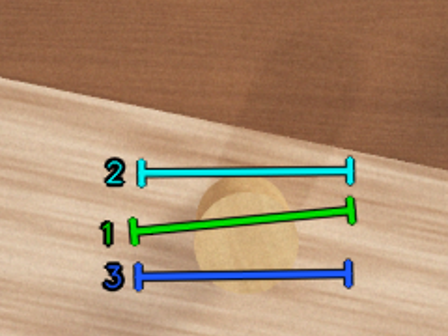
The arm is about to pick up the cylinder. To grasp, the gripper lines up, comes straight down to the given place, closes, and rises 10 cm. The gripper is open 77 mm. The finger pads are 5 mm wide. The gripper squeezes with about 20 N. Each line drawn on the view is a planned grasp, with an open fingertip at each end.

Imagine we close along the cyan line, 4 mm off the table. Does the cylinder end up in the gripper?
No
